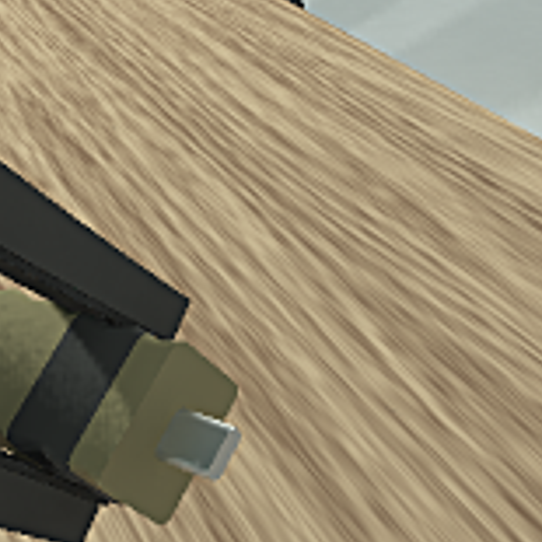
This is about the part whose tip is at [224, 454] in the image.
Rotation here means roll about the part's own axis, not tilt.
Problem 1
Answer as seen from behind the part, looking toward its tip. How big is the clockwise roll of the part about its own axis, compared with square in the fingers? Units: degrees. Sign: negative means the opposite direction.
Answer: -8

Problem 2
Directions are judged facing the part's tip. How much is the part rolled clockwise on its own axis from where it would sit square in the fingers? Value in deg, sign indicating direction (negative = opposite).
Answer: 8
